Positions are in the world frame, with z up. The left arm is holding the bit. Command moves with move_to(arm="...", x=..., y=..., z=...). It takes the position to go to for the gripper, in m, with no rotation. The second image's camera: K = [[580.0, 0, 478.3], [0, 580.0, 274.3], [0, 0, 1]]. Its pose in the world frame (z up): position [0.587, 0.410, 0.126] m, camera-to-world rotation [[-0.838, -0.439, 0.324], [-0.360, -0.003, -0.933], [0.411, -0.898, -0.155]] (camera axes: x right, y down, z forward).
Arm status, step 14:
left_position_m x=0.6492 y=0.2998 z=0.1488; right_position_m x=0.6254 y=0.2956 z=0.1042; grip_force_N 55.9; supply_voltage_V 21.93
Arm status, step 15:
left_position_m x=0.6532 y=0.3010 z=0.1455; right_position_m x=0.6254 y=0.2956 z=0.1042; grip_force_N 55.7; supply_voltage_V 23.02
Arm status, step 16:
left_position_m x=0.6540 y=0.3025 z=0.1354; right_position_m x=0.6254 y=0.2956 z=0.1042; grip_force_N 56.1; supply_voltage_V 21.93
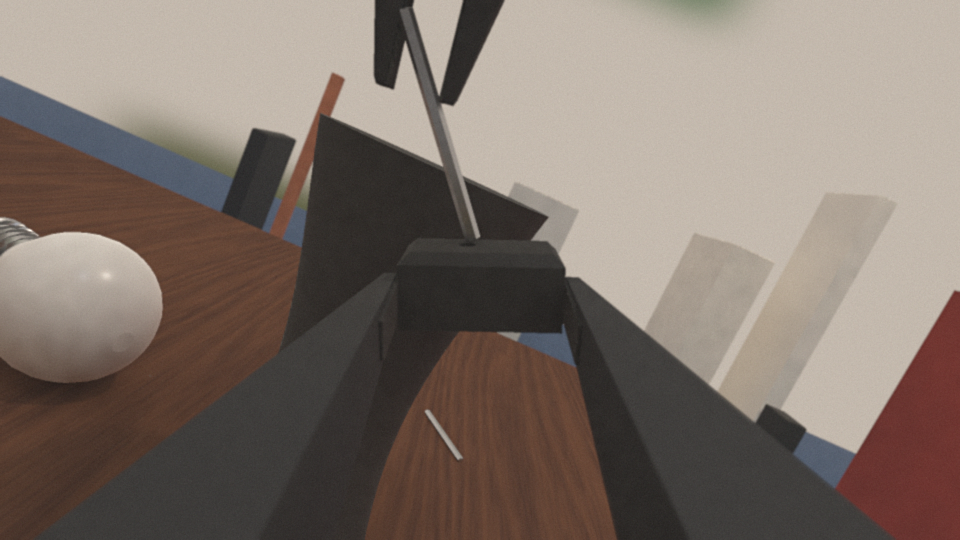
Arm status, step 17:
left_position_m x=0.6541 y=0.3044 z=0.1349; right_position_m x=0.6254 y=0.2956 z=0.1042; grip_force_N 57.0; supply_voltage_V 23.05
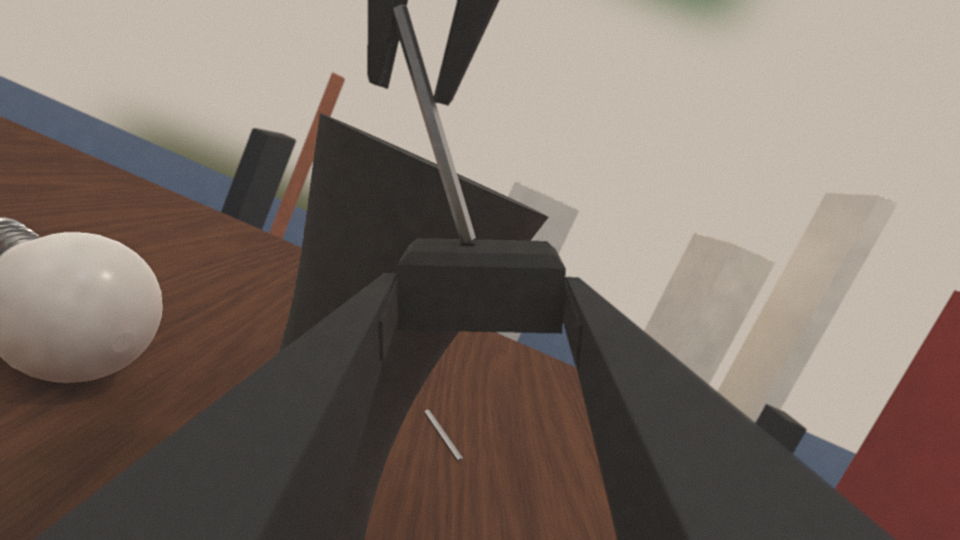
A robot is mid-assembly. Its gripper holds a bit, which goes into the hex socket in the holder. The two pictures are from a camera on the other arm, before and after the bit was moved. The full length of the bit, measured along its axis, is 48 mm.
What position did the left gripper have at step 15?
x=0.6532 y=0.3010 z=0.1455
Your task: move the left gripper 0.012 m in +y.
move_to(arm="left", x=0.6541, y=0.3164, z=0.1349)
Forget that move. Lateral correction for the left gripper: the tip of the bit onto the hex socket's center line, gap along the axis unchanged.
move_to(arm="left", x=0.6535, y=0.3060, z=0.1347)
